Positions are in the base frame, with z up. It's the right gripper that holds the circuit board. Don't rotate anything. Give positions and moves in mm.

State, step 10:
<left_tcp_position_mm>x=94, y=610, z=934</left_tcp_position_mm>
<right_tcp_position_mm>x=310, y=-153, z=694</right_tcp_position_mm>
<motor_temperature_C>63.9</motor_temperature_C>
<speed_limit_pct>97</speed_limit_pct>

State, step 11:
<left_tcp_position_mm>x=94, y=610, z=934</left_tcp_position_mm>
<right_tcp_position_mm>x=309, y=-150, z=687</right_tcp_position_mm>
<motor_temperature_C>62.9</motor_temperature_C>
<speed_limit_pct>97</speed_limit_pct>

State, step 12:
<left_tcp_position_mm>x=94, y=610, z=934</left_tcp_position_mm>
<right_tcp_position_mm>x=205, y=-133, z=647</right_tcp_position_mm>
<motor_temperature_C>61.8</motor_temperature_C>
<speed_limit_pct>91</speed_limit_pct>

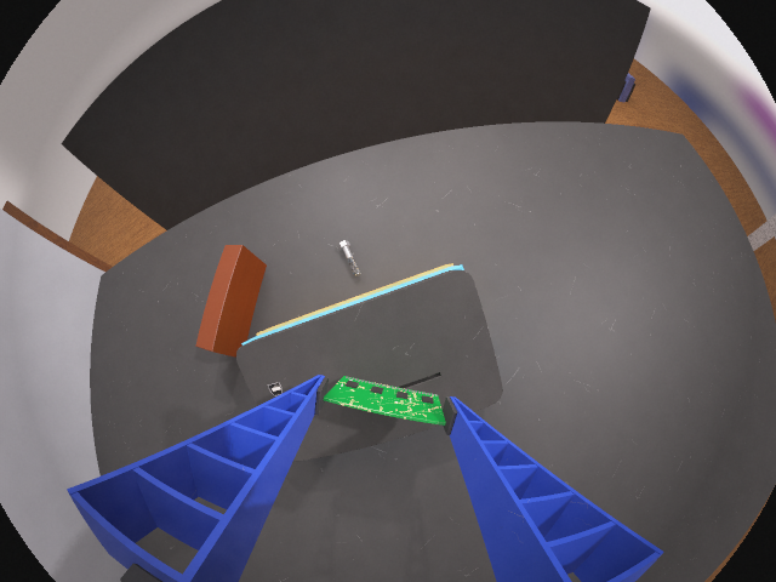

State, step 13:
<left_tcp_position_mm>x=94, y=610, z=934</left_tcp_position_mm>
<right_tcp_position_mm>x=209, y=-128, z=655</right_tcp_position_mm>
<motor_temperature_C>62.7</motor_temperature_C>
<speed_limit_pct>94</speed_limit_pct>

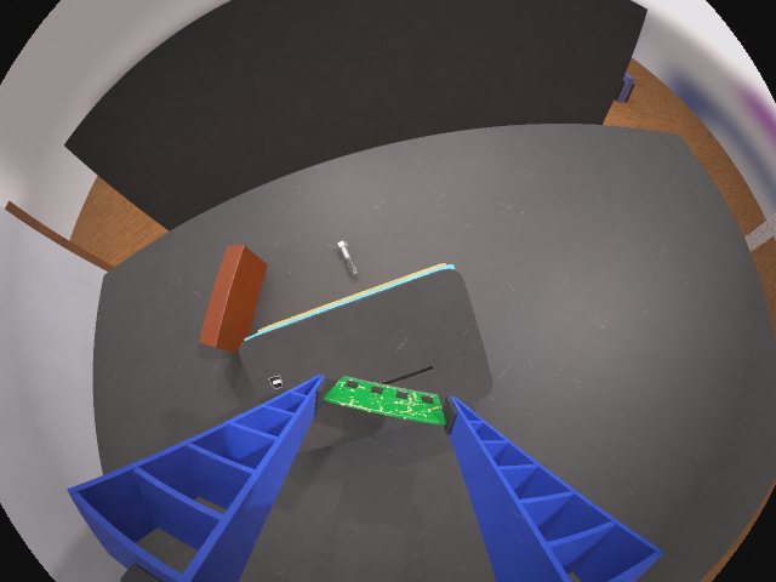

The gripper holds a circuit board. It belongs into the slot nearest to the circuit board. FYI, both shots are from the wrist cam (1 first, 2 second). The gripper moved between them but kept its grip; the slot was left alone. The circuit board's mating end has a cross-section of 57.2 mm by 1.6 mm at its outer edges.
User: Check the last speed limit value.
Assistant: 94%
